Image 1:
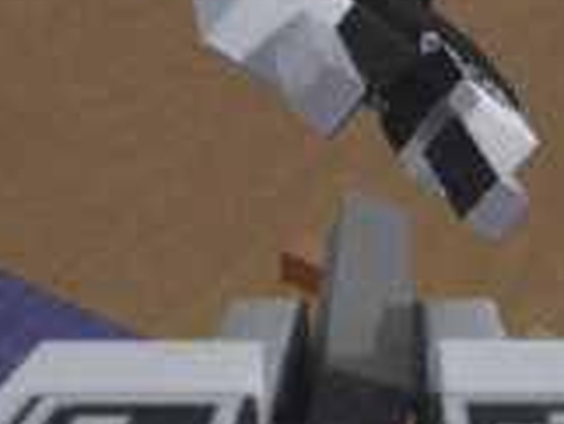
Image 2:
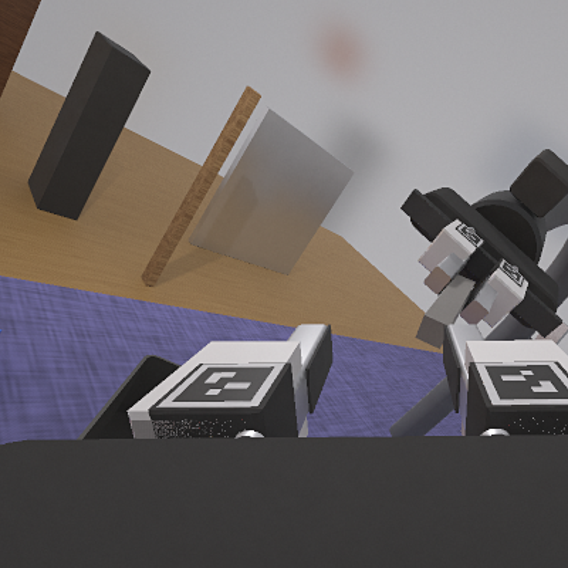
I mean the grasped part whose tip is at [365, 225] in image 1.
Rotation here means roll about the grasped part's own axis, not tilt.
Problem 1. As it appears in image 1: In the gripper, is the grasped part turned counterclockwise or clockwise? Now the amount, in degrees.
Clockwise, 19°

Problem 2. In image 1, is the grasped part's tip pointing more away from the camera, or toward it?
Away
